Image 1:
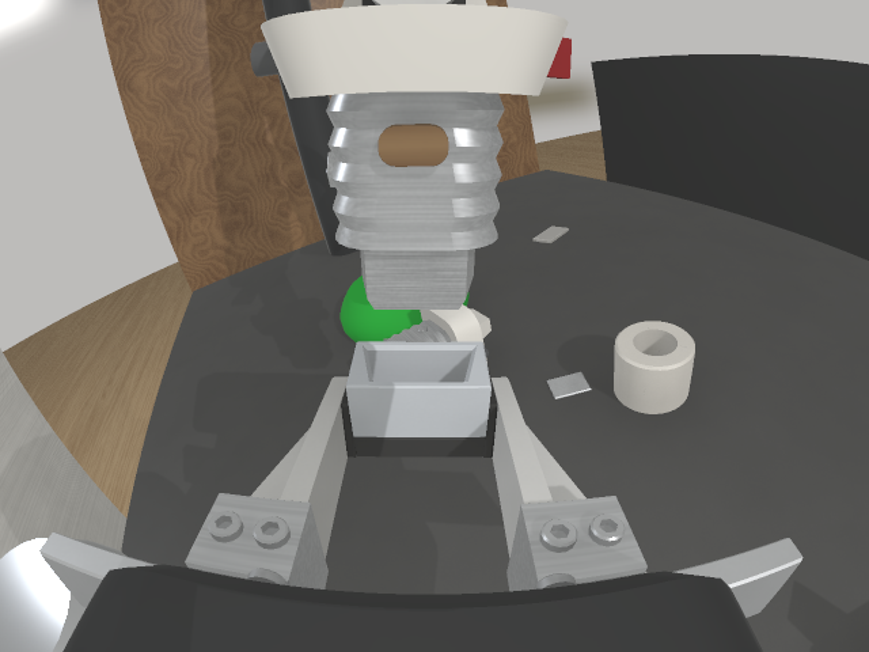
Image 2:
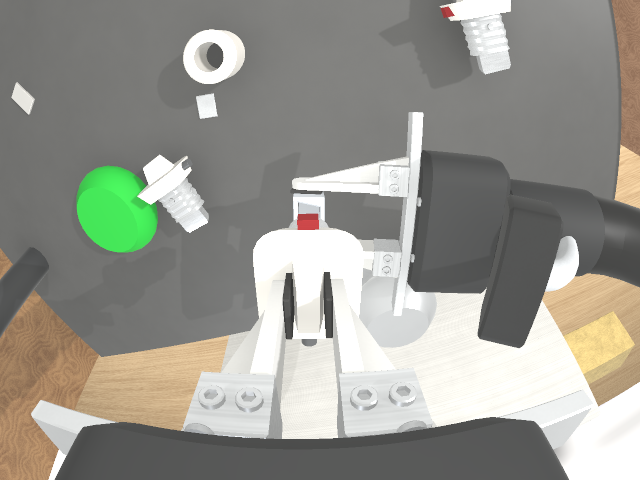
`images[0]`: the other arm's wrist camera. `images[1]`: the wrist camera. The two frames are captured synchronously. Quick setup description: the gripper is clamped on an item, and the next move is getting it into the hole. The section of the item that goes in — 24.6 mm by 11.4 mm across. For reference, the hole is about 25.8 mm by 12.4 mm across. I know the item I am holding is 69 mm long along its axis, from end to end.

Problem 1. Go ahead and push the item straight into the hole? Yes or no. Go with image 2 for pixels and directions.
Yes. It's lined up and straight, so guide it straight in.
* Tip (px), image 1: (417, 297)
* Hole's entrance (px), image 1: (419, 362)
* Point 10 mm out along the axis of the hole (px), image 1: (418, 325)
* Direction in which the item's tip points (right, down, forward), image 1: [0.00, 0.85, 0.52]
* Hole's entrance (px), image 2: (308, 224)
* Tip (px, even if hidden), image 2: (308, 235)
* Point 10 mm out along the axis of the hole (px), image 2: (308, 230)
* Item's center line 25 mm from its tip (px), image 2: (308, 256)
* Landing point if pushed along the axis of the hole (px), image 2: (308, 224)
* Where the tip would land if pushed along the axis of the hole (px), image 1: (418, 362)
